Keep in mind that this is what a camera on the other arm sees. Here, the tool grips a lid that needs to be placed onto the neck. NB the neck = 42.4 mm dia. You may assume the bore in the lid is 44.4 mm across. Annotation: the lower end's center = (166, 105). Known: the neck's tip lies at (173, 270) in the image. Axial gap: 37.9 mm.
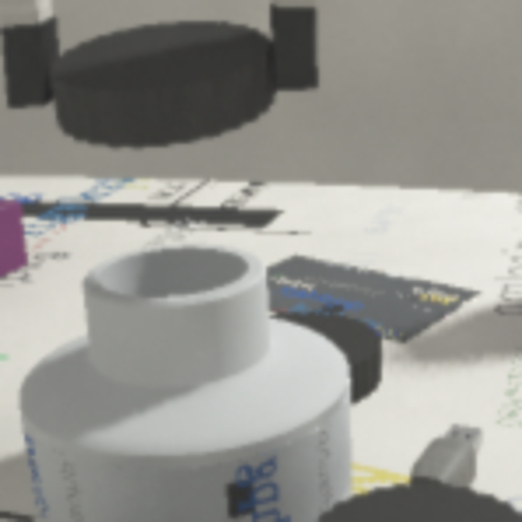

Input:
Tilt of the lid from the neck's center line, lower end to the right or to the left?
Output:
right
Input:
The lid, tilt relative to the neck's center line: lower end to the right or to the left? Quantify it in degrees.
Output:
right, 3.0 deg
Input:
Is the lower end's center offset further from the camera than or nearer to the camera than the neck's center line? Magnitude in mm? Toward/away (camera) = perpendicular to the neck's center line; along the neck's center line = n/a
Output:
Hard to tell from this view: somewhere between 1.0 mm nearer and 11.0 mm further. A closer look or another angle would help.
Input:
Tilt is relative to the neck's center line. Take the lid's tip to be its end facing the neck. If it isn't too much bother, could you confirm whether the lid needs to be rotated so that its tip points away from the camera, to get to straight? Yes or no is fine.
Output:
No
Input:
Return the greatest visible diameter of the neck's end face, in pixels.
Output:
176 px
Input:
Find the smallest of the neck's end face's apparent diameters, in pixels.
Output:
56 px
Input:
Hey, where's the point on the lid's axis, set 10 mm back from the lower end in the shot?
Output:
(161, 62)
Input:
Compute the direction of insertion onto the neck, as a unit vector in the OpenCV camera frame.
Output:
[0.02, 0.93, 0.35]
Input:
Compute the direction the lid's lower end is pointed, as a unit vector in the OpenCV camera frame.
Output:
[0.04, 0.85, 0.52]
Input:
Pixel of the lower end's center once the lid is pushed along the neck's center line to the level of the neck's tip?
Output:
(178, 268)
